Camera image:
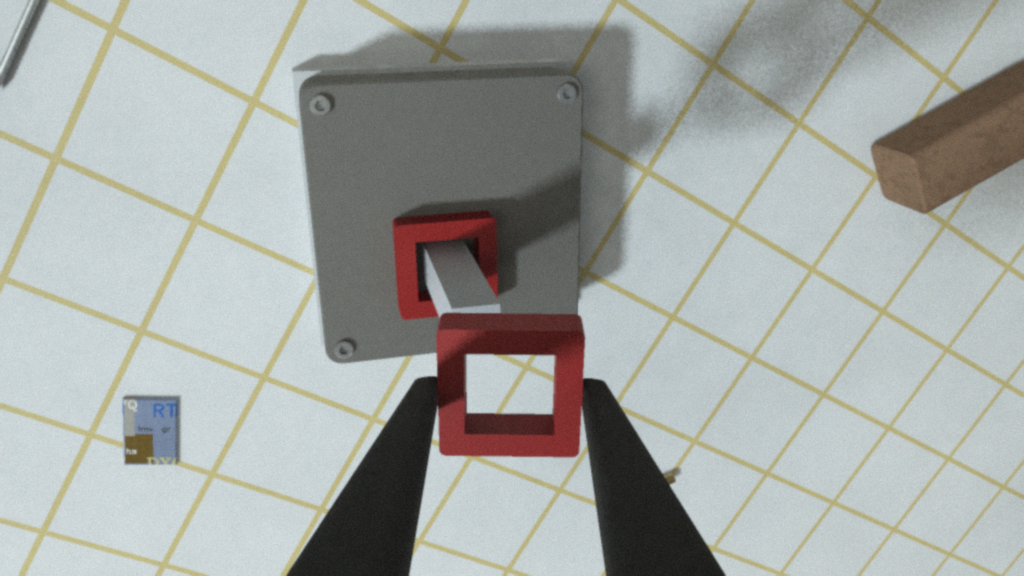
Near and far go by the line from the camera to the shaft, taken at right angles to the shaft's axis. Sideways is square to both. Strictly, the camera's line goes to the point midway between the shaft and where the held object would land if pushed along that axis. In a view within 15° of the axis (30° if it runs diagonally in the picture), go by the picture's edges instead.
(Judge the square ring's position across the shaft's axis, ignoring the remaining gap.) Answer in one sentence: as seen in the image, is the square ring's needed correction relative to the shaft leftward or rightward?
Its needed correction is leftward.

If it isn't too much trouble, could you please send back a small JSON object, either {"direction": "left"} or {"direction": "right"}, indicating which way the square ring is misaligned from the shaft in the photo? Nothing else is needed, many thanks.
{"direction": "right"}

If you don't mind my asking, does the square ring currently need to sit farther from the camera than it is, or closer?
farther

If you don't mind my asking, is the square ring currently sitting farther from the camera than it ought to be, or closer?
closer

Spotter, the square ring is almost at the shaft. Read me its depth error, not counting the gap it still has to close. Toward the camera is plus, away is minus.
+1.5 mm

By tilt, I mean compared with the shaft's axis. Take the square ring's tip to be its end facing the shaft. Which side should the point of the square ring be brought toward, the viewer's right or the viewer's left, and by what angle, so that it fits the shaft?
The viewer's left, 13°
